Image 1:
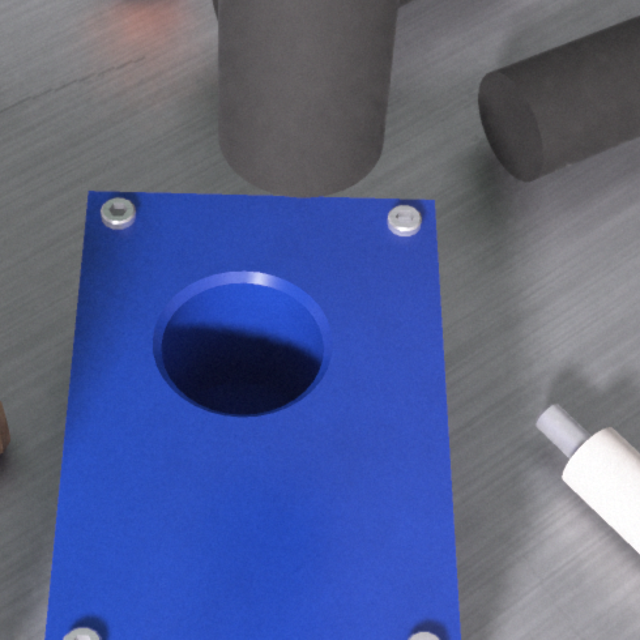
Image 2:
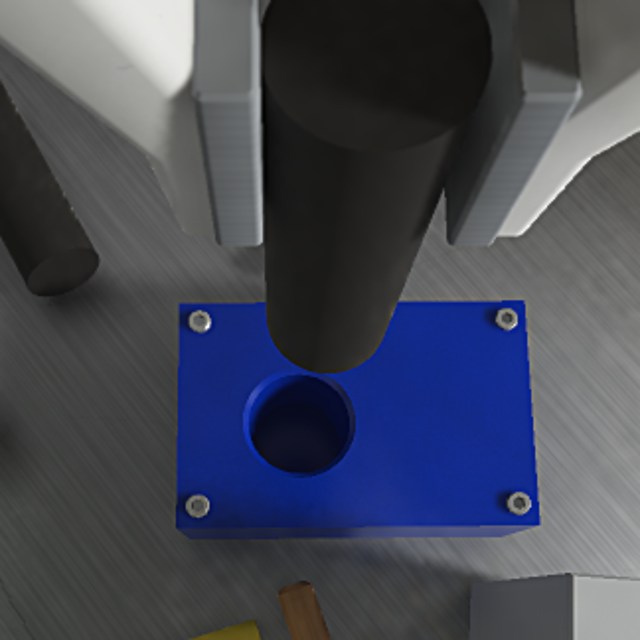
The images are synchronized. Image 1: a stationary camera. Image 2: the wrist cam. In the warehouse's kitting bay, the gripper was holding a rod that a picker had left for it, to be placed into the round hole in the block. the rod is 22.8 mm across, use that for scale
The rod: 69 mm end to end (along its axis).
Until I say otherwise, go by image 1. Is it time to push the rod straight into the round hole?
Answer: No. Shift the rod 7.4 mm left and 3.4 mm farther from the camera. Then slide it straight in.
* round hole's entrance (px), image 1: (242, 342)
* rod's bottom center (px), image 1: (301, 134)
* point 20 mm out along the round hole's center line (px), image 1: (244, 265)
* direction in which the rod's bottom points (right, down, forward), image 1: [-0.06, 0.63, 0.78]
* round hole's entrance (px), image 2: (299, 422)
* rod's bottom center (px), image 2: (326, 315)
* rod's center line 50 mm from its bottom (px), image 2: (354, 160)
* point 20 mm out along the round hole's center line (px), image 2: (302, 401)
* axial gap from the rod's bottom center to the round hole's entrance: 53.6 mm
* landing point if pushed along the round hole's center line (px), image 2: (312, 394)
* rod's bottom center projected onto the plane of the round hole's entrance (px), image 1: (288, 361)

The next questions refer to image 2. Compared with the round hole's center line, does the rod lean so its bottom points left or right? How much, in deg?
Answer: 0 degrees

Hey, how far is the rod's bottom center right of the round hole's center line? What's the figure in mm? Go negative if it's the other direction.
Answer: 2.3

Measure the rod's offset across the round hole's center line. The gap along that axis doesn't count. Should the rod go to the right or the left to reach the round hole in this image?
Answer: The left
